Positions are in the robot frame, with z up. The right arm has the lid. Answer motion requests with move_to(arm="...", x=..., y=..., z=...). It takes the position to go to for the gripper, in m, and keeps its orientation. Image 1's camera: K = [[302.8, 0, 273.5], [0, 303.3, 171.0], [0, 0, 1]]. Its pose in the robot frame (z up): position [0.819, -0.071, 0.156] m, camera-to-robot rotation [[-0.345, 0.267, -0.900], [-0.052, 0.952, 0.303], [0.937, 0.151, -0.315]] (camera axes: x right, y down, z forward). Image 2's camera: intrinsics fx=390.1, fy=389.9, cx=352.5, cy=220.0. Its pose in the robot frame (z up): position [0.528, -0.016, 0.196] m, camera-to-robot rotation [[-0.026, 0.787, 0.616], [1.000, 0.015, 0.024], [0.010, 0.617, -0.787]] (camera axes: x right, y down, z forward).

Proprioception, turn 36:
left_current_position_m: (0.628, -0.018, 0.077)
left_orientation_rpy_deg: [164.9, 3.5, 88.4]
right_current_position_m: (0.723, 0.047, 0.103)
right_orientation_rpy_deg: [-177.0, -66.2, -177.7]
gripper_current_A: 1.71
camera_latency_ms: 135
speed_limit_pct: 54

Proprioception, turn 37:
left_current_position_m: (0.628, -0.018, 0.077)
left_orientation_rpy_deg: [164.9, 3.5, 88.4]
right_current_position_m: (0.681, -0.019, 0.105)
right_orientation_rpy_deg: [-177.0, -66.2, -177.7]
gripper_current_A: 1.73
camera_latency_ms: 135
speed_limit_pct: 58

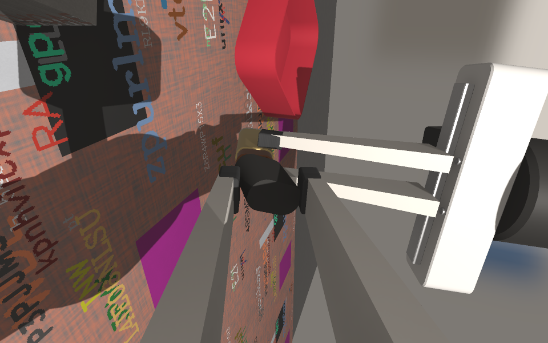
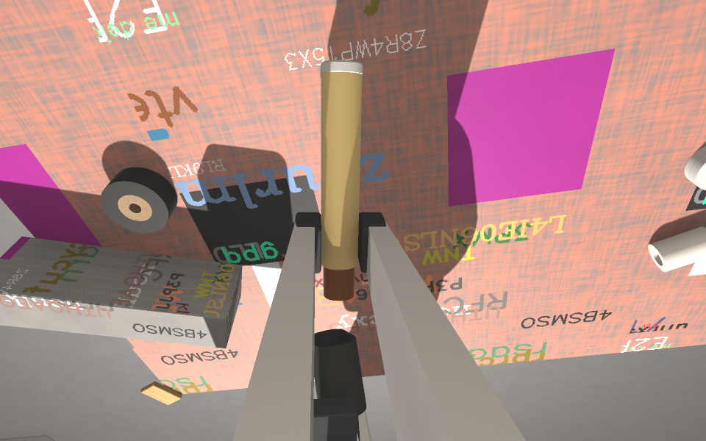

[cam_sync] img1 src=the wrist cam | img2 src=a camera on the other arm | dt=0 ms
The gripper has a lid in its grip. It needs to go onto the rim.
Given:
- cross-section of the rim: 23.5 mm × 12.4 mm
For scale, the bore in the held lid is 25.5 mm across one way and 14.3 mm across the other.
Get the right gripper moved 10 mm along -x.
move_to(arm="right", x=0.671, y=-0.019, z=0.105)
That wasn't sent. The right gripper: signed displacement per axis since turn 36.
(-0.042, -0.066, 0.002)
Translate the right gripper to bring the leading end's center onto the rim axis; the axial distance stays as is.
move_to(arm="right", x=0.682, y=-0.016, z=0.104)
